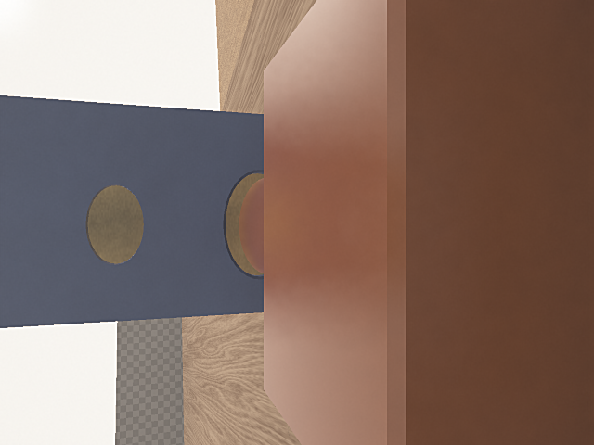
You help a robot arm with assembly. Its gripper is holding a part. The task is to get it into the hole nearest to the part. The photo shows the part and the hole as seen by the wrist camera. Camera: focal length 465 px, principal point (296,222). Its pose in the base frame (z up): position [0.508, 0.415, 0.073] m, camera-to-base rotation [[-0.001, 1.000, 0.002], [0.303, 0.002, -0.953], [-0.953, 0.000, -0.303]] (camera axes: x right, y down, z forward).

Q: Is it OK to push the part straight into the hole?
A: Yes. It's lined up and straight, so slide it straight in.
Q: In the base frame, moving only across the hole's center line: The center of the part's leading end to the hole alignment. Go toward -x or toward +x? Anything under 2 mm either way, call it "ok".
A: ok
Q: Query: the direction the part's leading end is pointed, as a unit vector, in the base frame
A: [0.00, -1.00, 0.00]
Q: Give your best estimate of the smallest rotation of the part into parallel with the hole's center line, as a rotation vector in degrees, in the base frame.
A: [0, 0, 0]
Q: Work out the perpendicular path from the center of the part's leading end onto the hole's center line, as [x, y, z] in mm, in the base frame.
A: [-0.4, 0.0, 0.9]
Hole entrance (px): (260,224)
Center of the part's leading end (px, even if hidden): (268,225)
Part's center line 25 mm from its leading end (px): (287,226)
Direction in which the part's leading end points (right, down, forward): [-0.30, 0.00, 0.95]
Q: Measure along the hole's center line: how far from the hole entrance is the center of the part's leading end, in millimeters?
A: Unclear when looking along the axis: probably 1 to 20 mm. A side view would settle it.
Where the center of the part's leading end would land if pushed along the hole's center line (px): (263,225)
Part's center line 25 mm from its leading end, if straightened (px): (287,226)
